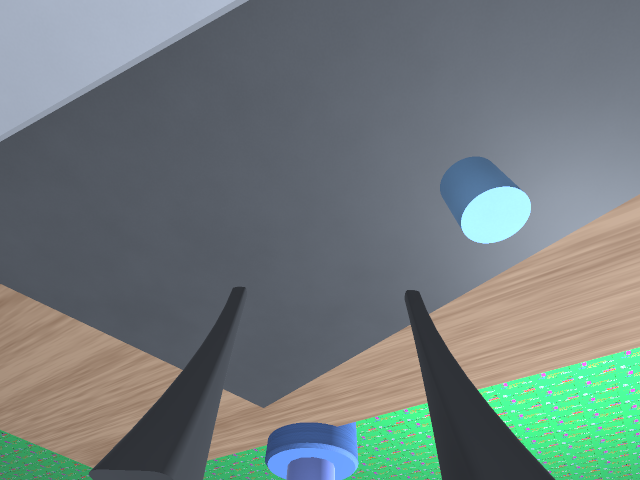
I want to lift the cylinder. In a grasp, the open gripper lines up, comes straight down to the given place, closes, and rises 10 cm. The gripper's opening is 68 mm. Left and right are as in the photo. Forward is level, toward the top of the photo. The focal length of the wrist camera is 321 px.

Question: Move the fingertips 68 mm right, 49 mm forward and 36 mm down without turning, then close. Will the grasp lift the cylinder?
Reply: No.

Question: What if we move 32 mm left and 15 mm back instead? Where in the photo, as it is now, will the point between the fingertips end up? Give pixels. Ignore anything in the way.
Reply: (256, 314)

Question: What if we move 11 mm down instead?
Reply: (325, 276)

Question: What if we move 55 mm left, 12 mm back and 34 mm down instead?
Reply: (224, 261)

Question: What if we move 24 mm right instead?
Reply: (381, 293)

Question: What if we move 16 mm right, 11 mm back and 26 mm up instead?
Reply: (367, 362)

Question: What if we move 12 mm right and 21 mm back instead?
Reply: (350, 325)

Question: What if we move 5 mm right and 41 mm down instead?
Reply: (335, 237)
